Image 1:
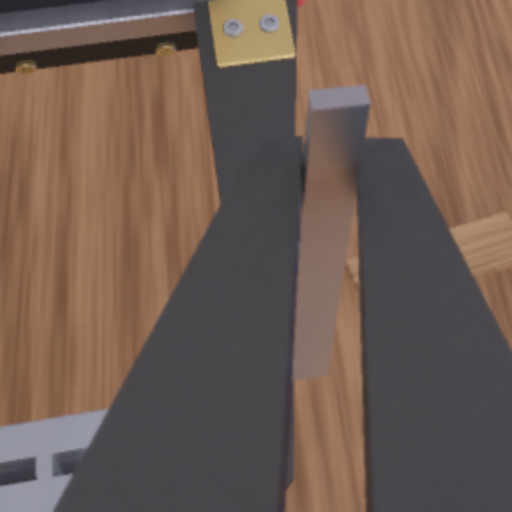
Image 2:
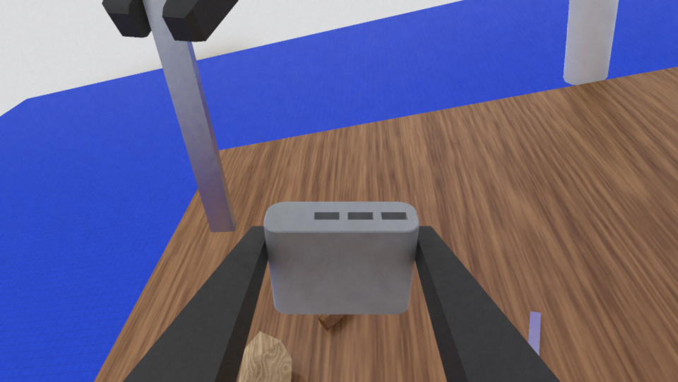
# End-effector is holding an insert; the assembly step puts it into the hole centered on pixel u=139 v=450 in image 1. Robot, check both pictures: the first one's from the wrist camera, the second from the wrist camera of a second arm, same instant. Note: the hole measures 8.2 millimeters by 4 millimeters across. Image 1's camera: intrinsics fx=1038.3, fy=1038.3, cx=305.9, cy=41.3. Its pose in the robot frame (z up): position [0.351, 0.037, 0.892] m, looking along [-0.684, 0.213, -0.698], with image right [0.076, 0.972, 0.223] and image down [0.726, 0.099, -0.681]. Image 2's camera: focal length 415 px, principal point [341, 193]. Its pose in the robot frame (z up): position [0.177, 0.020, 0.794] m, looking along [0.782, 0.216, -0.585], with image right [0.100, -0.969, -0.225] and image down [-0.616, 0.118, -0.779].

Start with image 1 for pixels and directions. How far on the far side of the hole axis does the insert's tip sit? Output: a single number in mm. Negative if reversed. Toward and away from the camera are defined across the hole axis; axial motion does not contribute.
+7.9
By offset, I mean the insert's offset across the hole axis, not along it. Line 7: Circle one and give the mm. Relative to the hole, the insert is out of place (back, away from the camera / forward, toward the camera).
Back, away from the camera, 7.9 mm
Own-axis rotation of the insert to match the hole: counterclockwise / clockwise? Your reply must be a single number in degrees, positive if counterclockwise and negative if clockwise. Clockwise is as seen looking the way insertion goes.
+1
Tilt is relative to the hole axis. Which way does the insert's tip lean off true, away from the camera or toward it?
Toward
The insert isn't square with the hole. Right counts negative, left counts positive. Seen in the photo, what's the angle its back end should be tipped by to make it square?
3°
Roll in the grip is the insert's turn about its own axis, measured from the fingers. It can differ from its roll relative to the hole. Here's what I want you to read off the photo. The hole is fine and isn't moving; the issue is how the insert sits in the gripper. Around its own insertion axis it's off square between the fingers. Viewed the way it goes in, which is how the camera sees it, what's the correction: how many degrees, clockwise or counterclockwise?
11 degrees clockwise
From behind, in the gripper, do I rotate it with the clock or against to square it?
with
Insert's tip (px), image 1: [306, 370]
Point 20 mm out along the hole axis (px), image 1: [125, 410]
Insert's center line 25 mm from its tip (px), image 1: [313, 307]
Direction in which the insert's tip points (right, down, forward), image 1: [-0.05, 0.65, 0.76]
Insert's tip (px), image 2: [224, 228]
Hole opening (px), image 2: [326, 215]
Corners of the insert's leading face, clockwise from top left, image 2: [213, 225], [236, 225], [234, 231], [211, 232]
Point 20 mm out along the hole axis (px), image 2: [325, 161]
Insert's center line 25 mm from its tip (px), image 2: [204, 157]
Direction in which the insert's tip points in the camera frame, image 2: [0.04, 0.82, 0.58]
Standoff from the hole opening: 1.3 mm
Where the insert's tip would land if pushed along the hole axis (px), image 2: [224, 232]
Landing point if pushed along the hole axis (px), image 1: [306, 373]
